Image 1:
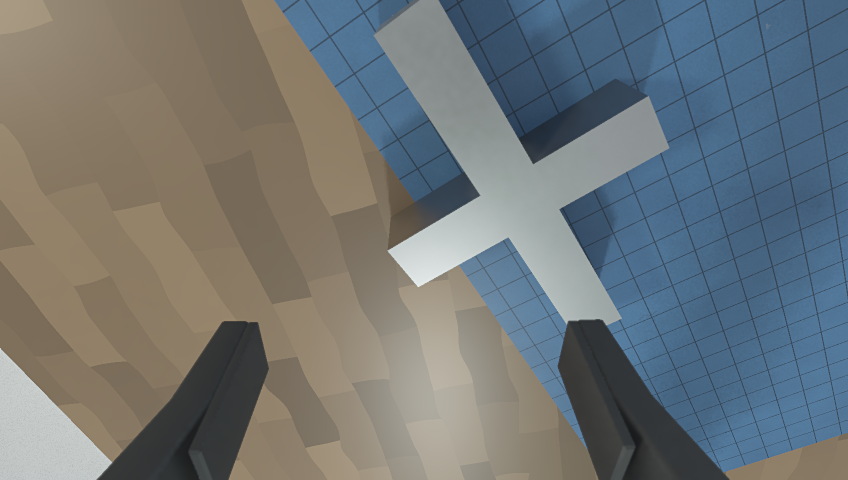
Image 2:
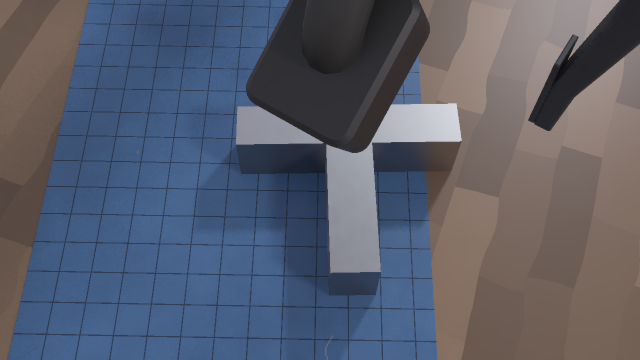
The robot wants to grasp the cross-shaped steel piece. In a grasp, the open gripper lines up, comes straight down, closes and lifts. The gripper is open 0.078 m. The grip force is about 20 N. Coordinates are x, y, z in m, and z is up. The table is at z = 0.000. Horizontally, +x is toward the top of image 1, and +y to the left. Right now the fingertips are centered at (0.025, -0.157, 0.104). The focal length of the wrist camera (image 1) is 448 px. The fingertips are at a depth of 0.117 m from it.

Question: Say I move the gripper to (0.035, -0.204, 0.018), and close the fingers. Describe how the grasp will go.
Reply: It's held firmly, and lifts cleanly.
